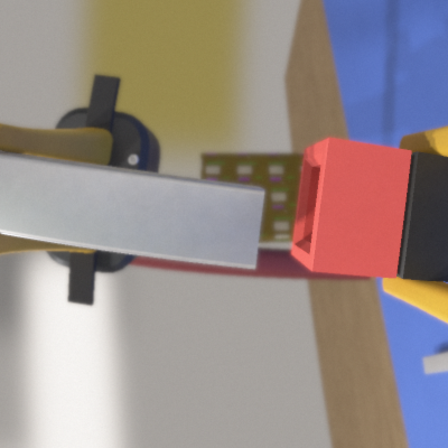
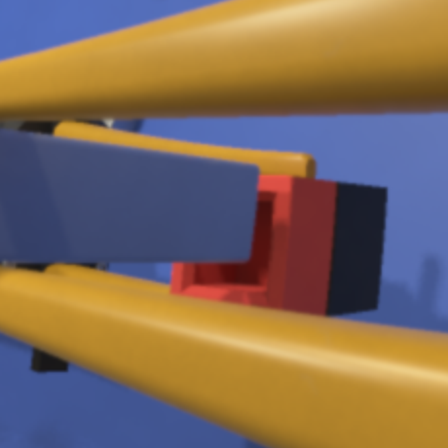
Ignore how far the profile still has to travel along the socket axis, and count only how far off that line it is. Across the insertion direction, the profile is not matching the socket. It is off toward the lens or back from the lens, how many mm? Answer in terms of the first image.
Back from the lens, 4 mm.

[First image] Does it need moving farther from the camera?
No.

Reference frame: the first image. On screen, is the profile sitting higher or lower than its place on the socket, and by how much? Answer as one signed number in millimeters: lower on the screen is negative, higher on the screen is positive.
-8 mm

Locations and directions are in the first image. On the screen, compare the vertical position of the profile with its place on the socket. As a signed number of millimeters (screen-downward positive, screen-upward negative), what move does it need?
-8 mm
